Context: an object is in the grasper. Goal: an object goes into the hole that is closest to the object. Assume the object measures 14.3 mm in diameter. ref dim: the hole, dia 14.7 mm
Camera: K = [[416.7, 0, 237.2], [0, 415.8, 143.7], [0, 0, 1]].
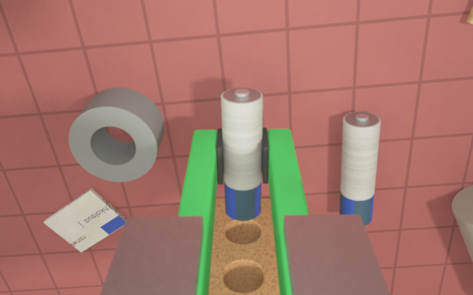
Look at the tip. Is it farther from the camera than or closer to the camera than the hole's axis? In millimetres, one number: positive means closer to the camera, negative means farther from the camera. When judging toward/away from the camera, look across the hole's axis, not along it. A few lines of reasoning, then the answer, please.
Tip at x=243, y=209, hole at x=243, y=230
Gap along the axis ≈ 11.0 mm
Pushed straight in, it lands at x=243, y=230
Its miss has a component of 0.0 px farther from the camera
Scale that way ≈ 1.65 px/mm
Offset = 0.0 / 1.65 = 0.0 mm
Final answer: 0.0

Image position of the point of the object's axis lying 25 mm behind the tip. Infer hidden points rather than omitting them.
x=242, y=157

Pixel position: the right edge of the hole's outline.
x=260, y=230

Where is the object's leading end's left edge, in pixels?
x=225, y=210

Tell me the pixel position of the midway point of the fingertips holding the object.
x=242, y=145

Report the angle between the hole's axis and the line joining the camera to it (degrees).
48

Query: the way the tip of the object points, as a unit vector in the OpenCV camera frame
[0.01, 0.86, 0.50]

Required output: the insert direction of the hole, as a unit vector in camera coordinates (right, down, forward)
[0.02, 0.86, 0.50]

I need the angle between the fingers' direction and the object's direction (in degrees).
90
